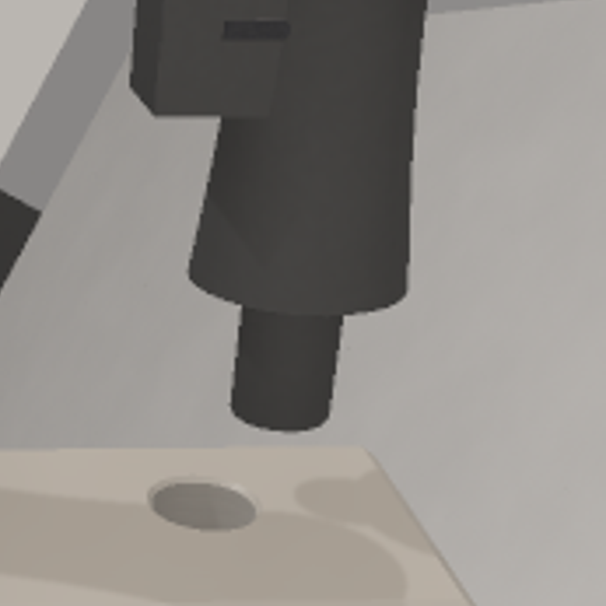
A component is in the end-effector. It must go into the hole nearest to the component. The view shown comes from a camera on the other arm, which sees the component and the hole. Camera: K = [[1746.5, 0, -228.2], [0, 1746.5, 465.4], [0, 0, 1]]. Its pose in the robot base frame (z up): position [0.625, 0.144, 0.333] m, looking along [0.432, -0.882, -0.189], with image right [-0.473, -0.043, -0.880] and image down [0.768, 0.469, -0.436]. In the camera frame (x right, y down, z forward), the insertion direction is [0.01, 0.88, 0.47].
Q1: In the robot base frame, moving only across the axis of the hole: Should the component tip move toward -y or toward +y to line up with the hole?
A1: +y
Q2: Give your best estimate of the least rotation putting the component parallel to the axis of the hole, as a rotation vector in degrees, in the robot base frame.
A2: [-1, 0, -2]
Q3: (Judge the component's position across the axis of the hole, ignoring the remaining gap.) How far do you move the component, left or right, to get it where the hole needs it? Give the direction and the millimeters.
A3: 4.4 mm left
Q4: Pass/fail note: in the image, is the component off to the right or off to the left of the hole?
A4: Off to the right
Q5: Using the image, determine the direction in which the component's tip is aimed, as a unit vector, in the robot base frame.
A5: [0.88, 0.04, -0.48]
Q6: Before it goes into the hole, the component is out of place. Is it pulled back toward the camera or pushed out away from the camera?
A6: Pushed out
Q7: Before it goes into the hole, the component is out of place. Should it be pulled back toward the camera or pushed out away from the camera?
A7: Pulled back
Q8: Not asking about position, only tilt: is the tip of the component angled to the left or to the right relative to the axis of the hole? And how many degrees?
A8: Right, 1°
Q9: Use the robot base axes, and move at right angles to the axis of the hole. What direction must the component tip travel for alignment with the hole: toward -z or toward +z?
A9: +z
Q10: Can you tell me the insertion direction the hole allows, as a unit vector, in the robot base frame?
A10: [0.88, 0.00, -0.48]
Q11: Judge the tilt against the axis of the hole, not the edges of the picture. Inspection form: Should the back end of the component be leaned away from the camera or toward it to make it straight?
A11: The back end should be leaned 3° toward the camera.
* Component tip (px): (278, 413)
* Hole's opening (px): (204, 502)
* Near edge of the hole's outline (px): (200, 527)
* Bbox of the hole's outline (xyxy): [152, 478, 256, 527]
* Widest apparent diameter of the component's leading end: 100 px
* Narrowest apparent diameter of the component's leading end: 37 px
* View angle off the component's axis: 67°
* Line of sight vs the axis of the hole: 62°
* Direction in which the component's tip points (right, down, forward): [0.01, 0.90, 0.43]
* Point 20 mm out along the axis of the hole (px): (236, 247)
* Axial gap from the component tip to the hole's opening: 0.66 cm
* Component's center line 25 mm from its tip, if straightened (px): (328, 74)
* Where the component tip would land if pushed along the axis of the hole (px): (267, 491)
